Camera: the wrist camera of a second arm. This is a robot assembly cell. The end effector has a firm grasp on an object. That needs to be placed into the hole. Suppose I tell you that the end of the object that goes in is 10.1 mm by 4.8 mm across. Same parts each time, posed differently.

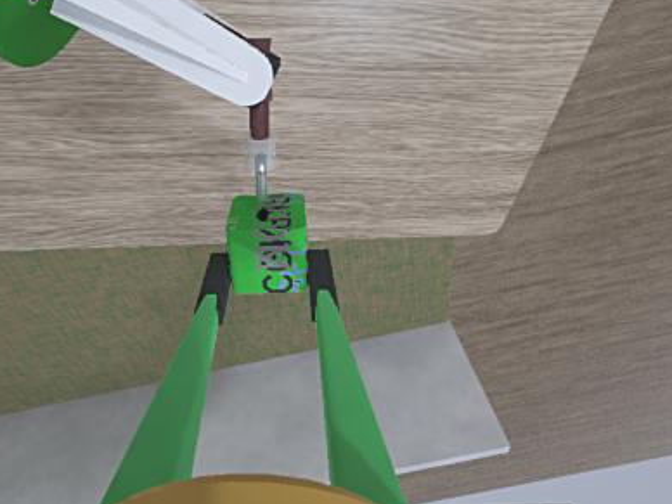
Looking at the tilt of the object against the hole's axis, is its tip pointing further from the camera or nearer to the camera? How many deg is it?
1° nearer
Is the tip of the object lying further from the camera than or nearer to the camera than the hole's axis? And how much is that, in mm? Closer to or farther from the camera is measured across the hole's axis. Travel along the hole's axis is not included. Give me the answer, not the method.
3.3 mm further

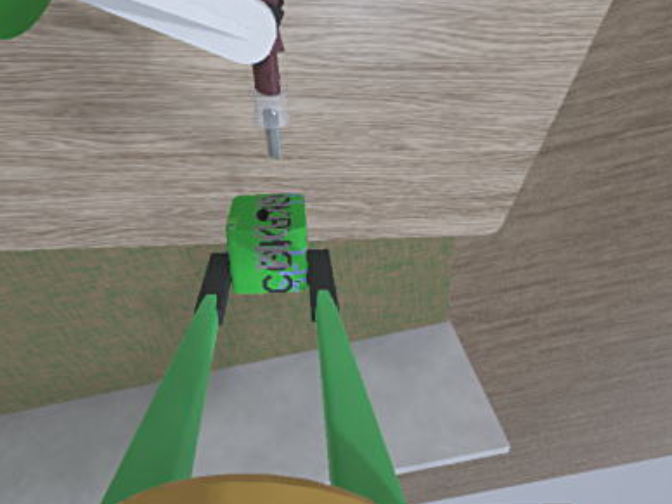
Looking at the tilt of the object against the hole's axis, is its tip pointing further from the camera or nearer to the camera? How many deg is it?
10° further
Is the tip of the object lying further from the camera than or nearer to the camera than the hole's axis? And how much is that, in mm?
5.1 mm further

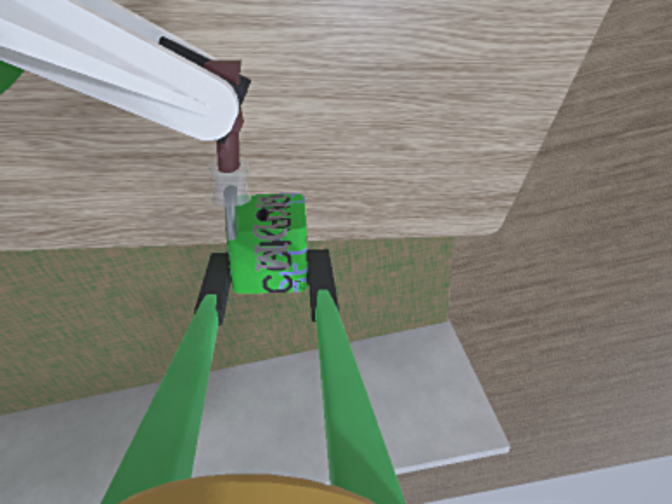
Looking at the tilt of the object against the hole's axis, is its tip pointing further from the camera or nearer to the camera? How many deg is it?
1° nearer
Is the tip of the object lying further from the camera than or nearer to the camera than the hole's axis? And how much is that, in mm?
16.7 mm nearer

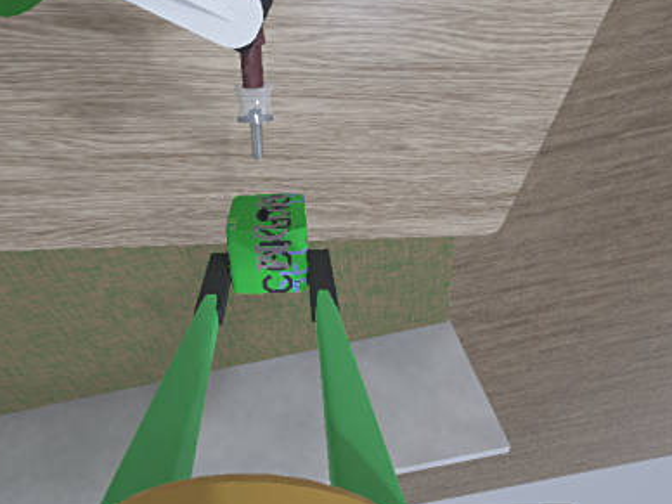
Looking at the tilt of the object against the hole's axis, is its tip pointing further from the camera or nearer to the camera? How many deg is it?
0°
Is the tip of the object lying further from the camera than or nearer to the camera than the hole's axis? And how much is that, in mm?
0.0 mm

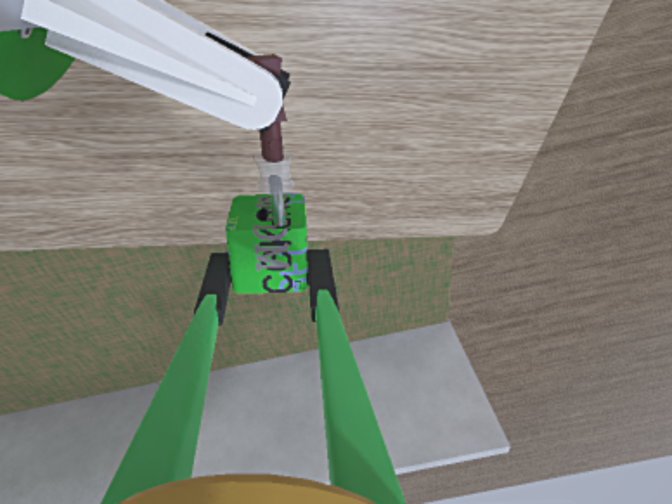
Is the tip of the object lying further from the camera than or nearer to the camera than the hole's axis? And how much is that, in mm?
8.7 mm nearer

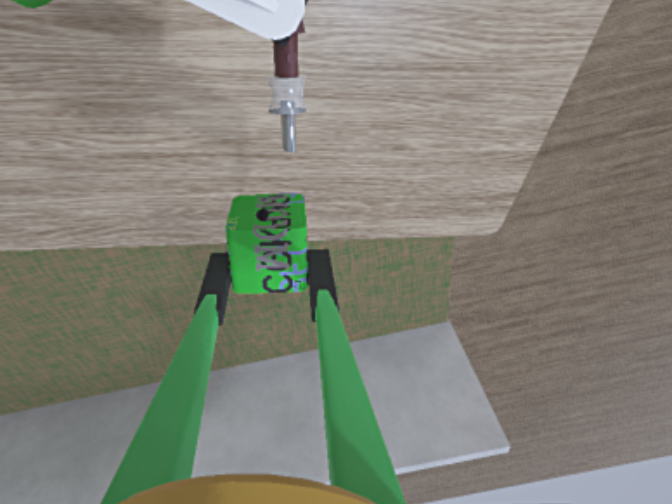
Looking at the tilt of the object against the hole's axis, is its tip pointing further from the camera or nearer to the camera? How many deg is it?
3° nearer
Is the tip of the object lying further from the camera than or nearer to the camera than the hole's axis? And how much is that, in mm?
1.7 mm nearer

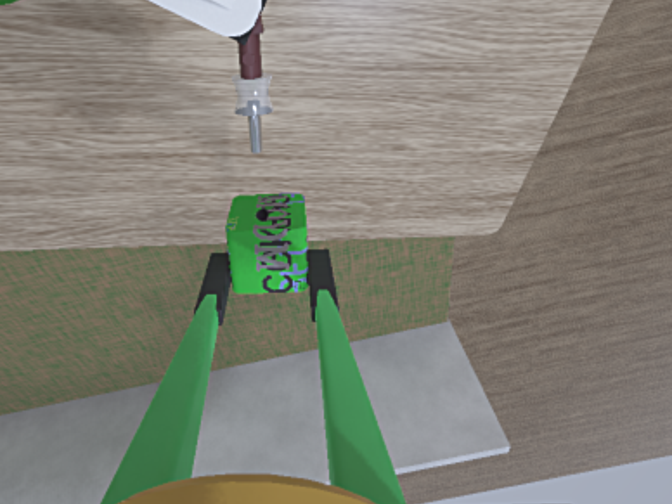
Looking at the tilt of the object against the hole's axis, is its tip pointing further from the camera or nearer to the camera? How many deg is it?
0°
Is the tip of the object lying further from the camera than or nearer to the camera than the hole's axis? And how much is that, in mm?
2.9 mm nearer

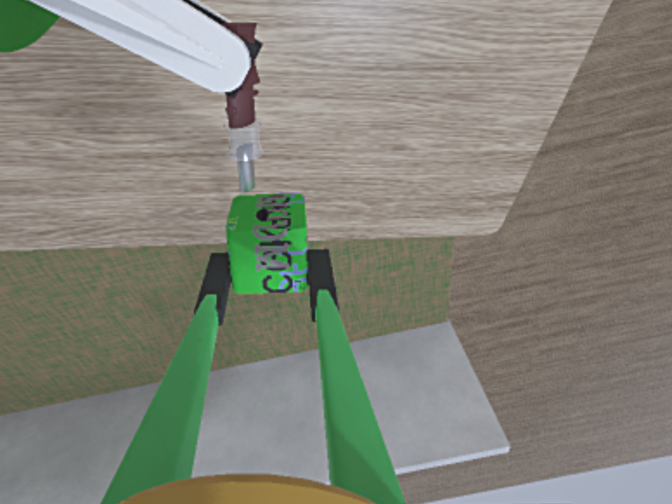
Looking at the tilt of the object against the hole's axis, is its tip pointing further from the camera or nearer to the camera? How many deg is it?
1° further
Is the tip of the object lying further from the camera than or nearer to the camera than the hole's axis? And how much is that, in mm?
1.5 mm further
